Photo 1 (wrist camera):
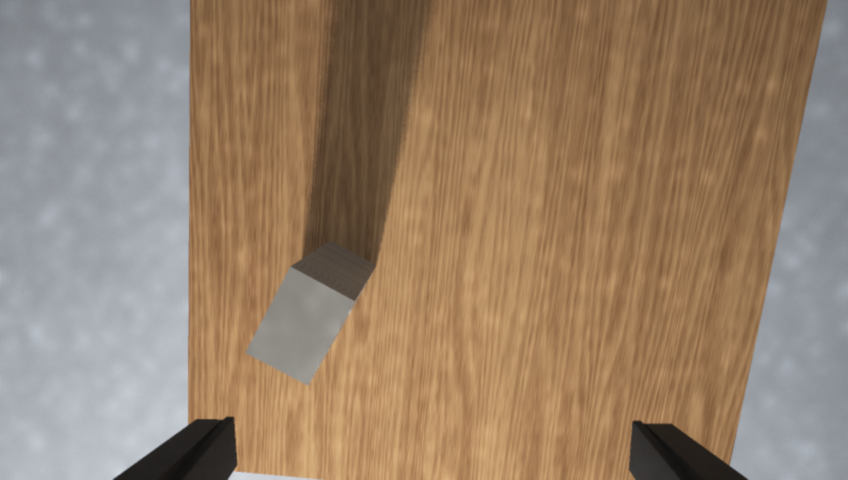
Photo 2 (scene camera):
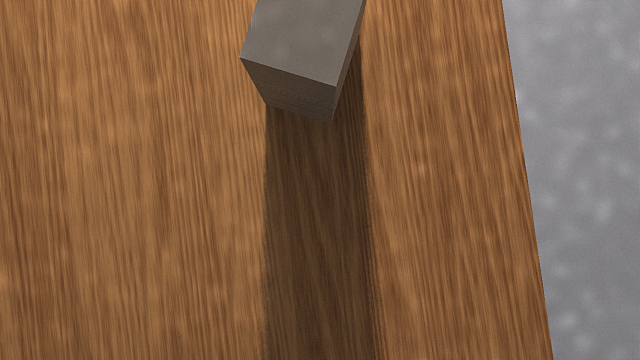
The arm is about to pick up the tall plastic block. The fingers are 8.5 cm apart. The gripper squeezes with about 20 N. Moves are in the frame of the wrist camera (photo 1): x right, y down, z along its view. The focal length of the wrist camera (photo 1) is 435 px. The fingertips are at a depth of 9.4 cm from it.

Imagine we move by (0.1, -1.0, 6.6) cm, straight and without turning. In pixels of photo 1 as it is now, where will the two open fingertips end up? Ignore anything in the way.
(316, 331) and (547, 332)

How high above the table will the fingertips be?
8.7 cm

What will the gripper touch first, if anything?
Nothing
